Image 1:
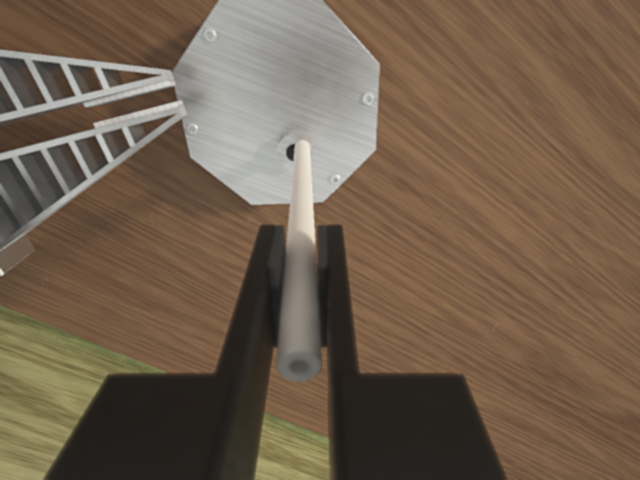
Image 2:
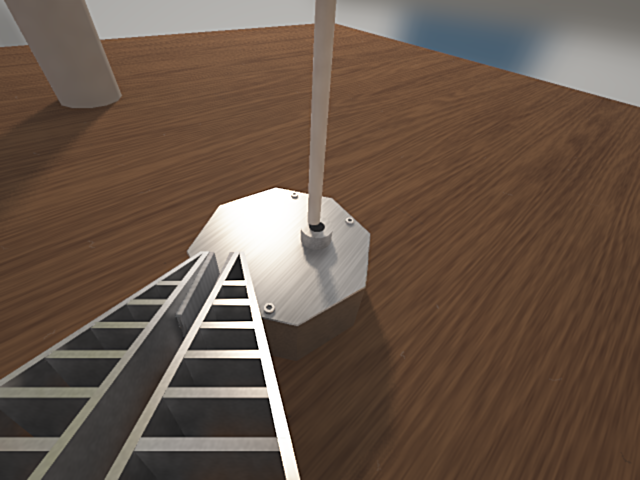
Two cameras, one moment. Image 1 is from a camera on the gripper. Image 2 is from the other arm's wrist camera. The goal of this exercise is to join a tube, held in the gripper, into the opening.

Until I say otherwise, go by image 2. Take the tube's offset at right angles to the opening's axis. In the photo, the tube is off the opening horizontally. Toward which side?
The left side
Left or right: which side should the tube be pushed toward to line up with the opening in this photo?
right
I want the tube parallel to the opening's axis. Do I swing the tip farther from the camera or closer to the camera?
Farther
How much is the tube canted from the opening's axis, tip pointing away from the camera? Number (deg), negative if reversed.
-2.5
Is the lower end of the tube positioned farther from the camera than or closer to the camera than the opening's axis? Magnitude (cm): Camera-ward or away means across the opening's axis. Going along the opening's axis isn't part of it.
Farther, 0.36 cm
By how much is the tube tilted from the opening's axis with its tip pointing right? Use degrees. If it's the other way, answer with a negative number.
0.9
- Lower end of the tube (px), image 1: (302, 147)
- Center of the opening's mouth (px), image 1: (295, 153)
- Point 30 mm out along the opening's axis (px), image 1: (289, 177)
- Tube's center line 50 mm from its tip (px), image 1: (301, 190)
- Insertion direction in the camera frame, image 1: [0.00, -0.50, 0.86]
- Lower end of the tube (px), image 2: (313, 220)
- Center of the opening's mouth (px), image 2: (316, 226)
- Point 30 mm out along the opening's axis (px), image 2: (321, 173)
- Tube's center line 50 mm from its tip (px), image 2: (319, 118)
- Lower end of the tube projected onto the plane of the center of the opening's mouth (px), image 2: (313, 221)
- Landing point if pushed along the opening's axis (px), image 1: (302, 147)
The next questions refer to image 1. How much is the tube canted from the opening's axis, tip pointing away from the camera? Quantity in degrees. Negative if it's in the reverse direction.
1.8
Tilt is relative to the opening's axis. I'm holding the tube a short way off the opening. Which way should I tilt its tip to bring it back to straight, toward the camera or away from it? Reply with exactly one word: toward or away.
toward
